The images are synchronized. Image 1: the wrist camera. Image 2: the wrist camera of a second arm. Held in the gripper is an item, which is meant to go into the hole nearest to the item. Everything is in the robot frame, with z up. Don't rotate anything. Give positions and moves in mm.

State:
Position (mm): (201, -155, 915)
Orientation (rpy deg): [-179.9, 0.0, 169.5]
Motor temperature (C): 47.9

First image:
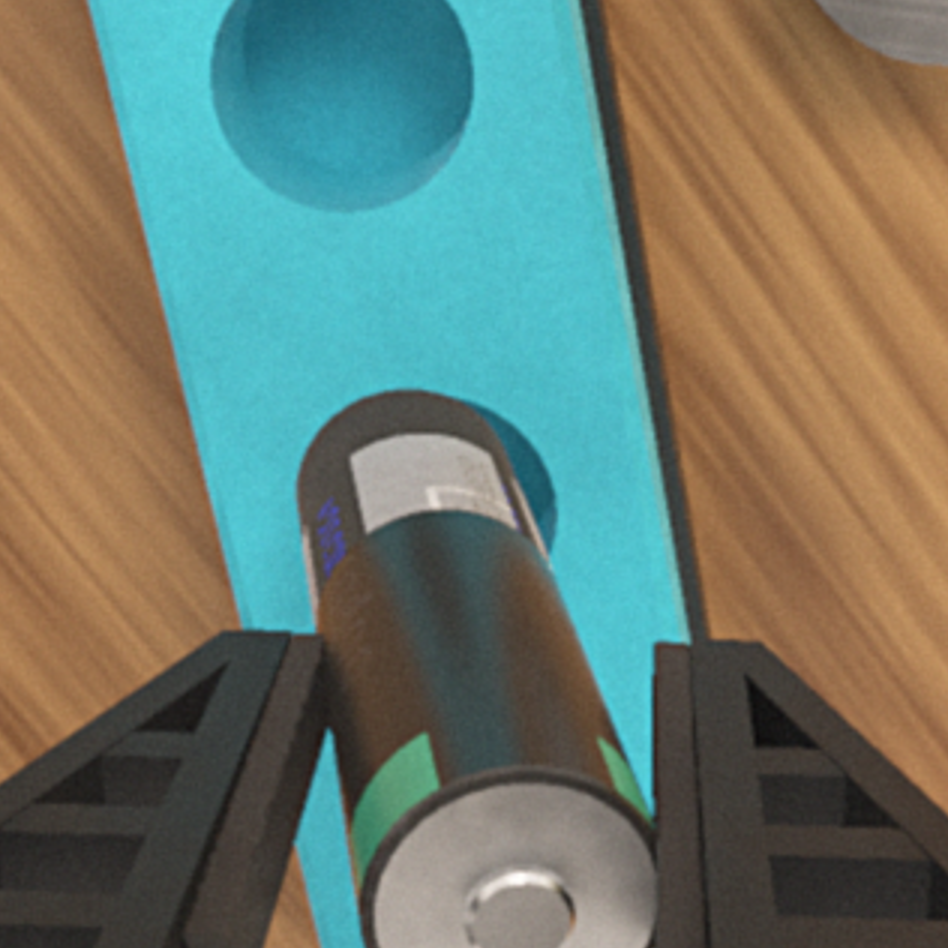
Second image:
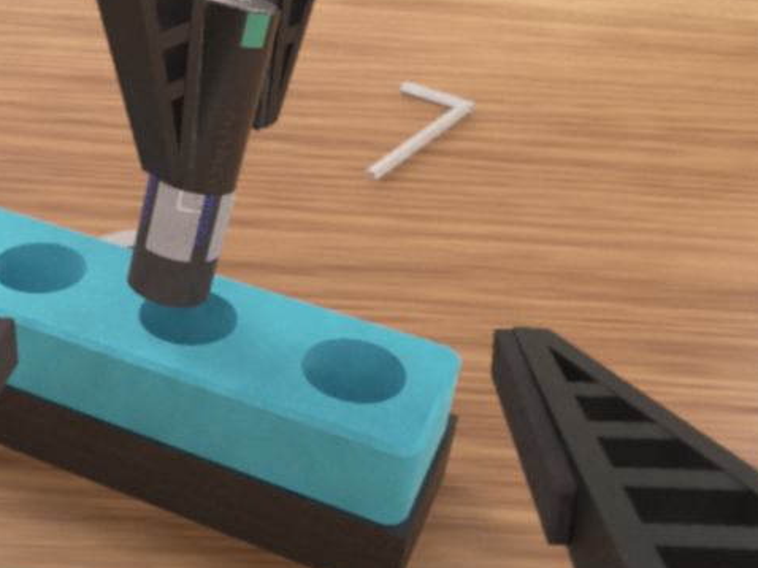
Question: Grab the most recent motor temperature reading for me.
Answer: 47.9 C
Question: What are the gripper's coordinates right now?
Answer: (201, -155, 915)
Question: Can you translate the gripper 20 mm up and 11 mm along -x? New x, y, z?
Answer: (190, -155, 935)
